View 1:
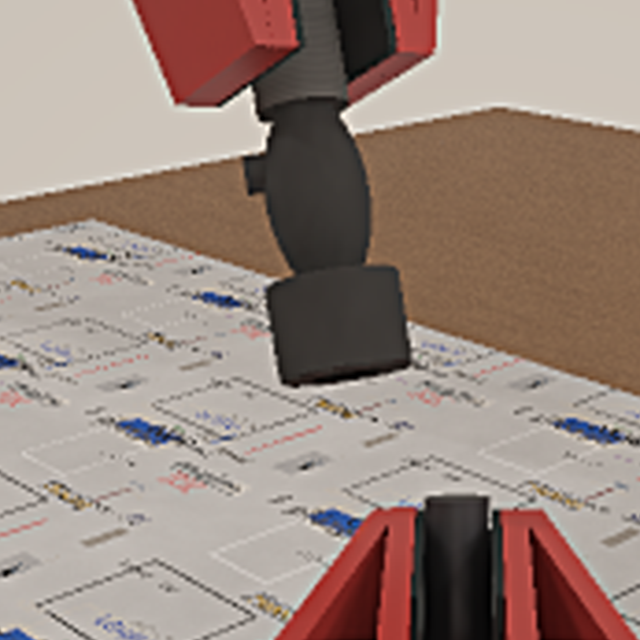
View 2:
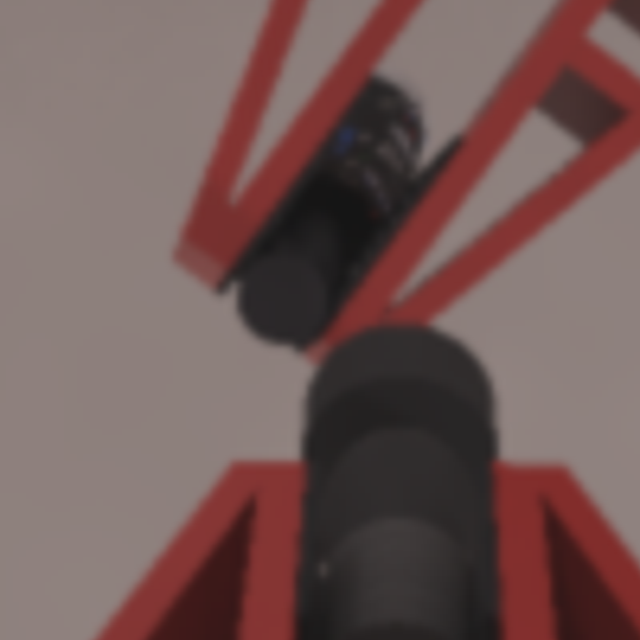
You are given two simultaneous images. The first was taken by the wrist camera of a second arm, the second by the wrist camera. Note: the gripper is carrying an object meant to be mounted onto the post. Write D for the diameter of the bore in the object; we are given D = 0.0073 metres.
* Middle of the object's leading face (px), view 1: [347, 375]
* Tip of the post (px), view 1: [457, 497]
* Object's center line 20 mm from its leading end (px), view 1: [314, 177]
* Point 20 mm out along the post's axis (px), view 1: [455, 300]
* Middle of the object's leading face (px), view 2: [400, 409]
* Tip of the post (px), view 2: [281, 300]
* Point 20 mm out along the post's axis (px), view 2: [253, 355]
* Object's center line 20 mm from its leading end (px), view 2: [399, 537]
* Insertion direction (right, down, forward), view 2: [0.06, -0.31, 0.95]
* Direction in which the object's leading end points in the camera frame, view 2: [0.01, -0.49, 0.87]
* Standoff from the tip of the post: 12.6 mm
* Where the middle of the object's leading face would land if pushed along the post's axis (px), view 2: [409, 371]
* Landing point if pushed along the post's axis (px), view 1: [349, 500]
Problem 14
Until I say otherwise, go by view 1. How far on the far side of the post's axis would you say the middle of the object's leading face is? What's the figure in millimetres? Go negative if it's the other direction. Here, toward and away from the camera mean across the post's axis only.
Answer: -1.0
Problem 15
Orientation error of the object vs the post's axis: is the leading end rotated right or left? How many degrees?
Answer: 9° right
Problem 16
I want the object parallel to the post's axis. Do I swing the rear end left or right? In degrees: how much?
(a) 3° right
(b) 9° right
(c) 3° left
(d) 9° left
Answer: b
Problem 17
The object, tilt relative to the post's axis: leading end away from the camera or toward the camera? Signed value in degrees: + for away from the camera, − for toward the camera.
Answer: -8
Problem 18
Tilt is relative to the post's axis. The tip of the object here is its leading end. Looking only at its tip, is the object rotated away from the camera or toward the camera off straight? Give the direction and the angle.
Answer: Toward the camera, 8°
